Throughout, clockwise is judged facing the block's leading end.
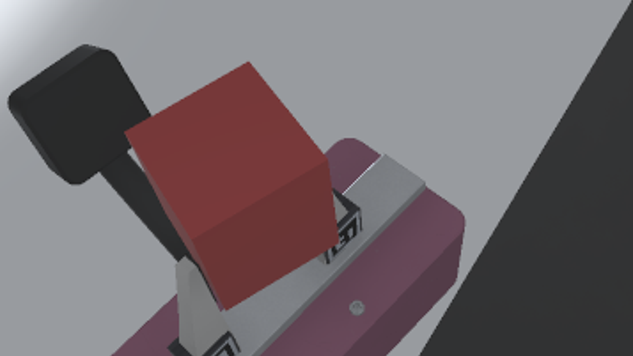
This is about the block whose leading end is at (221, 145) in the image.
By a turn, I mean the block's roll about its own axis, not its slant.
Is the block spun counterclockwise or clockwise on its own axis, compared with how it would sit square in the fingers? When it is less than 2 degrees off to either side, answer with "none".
clockwise
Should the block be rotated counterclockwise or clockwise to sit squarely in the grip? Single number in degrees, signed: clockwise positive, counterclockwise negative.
-14
